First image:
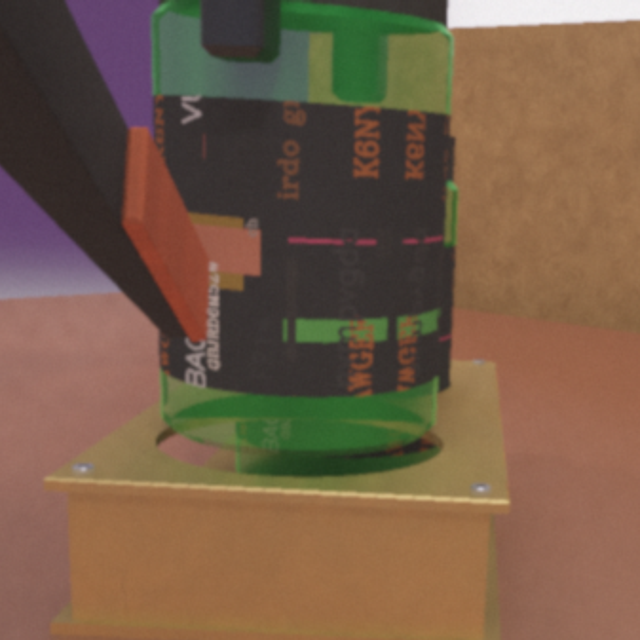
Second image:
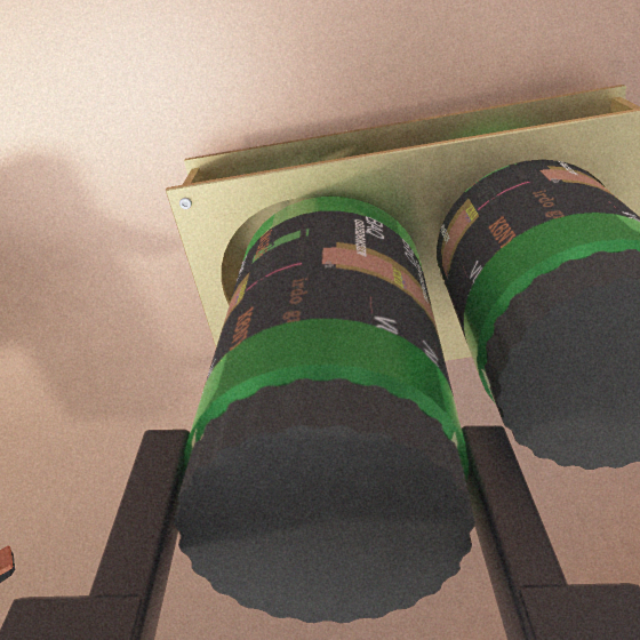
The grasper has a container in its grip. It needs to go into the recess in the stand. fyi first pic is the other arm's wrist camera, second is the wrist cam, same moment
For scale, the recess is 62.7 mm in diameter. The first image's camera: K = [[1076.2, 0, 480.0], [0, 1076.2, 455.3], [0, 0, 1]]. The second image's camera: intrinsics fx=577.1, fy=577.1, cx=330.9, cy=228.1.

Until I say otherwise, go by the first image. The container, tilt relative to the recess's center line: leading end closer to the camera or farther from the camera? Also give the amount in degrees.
farther, 1.9 degrees
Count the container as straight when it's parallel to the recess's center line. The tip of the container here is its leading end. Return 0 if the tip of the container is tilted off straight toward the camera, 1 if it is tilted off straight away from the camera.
1
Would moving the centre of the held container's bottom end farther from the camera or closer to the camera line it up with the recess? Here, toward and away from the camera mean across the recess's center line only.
closer
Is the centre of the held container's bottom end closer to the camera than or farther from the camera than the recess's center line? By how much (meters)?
farther, 0.008 m
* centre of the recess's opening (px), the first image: [302, 439]
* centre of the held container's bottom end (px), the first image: [301, 421]
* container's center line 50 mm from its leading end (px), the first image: [304, 196]
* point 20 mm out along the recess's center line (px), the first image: [303, 349]
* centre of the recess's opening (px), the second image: [310, 279]
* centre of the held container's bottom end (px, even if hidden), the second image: [331, 275]
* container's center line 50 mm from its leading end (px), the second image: [328, 372]
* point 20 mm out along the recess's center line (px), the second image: [309, 311]
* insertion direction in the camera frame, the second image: [-0.02, -0.44, 0.90]
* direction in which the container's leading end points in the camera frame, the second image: [0.02, -0.45, 0.89]
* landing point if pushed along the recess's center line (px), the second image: [331, 272]
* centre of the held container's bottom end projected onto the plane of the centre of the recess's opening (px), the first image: [301, 430]
